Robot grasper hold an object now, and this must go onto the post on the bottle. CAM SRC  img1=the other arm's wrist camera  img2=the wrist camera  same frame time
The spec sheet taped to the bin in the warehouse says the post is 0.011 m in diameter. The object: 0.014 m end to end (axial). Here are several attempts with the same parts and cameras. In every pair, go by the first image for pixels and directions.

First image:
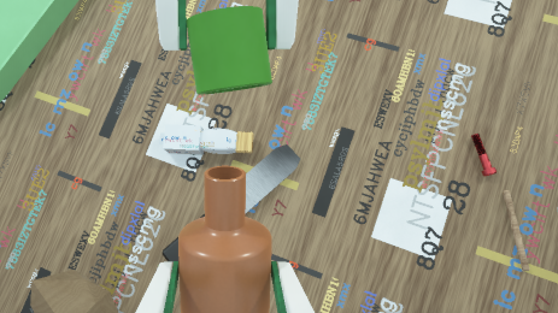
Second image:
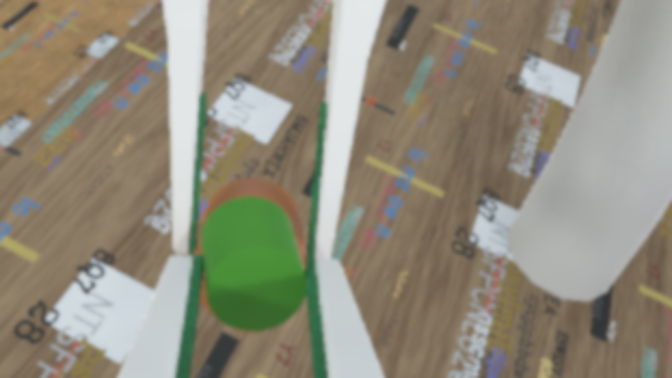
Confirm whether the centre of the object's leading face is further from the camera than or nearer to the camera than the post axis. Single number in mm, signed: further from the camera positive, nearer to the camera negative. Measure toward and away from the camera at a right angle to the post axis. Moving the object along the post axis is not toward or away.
-23.5
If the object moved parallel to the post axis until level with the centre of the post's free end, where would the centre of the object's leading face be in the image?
[233, 213]

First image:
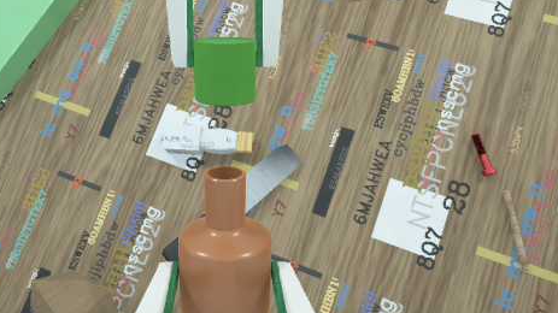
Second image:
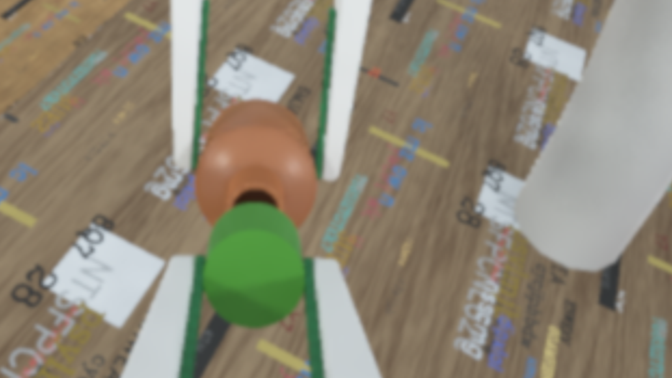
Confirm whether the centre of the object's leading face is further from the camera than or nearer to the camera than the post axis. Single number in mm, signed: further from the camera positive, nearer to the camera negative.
0.0
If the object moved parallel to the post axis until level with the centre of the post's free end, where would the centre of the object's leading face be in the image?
[225, 172]
